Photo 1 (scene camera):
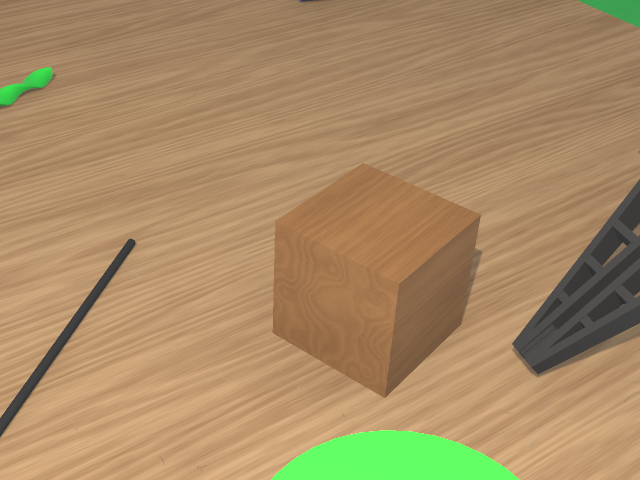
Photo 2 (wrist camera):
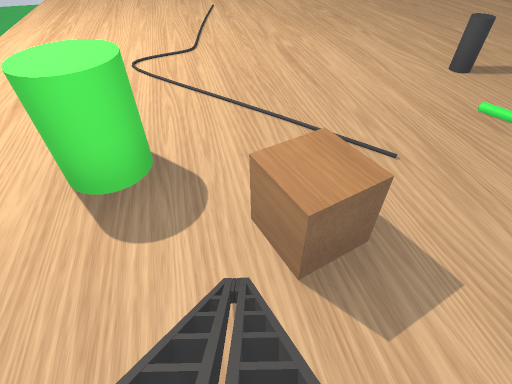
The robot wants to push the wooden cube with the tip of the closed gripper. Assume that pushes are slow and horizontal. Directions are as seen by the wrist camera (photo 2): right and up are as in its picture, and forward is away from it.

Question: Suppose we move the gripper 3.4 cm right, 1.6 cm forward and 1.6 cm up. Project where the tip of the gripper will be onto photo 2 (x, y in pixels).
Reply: [299, 247]

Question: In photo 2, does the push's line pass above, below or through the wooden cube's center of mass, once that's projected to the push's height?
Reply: Below it

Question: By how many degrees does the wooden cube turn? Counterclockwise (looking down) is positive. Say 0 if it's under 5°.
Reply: 13

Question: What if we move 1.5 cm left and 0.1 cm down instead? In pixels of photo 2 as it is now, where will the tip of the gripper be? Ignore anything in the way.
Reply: [207, 285]
